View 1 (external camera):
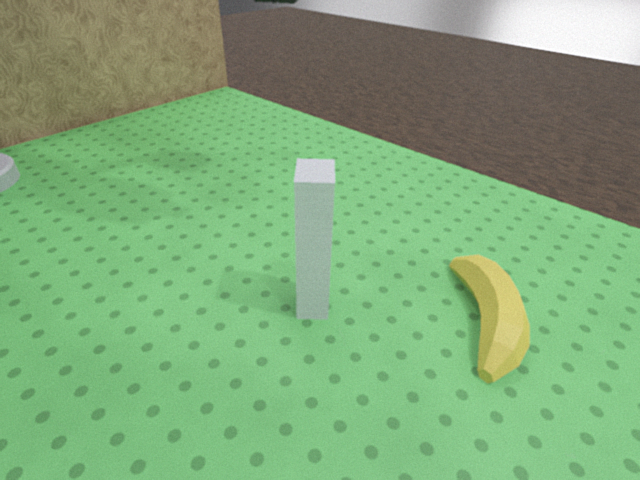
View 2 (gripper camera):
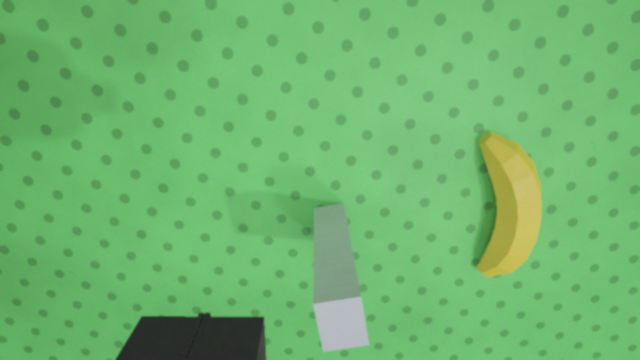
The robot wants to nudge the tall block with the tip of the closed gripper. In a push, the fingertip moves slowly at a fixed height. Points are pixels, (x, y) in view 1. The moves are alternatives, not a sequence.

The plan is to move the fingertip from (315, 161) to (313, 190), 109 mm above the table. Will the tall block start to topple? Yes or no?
Yes

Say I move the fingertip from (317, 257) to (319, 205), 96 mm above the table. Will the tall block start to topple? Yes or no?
Yes

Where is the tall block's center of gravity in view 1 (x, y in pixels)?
(313, 246)
